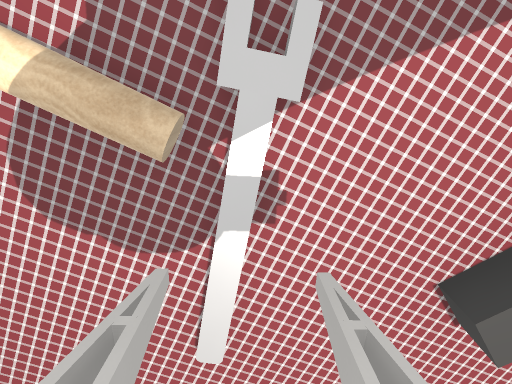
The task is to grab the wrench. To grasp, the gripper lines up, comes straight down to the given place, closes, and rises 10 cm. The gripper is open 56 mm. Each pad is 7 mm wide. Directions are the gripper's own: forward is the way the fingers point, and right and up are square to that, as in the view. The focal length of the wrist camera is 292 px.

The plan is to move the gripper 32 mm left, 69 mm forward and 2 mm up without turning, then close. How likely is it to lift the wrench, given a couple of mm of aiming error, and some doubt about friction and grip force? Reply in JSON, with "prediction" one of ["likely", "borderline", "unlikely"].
{"prediction": "unlikely"}
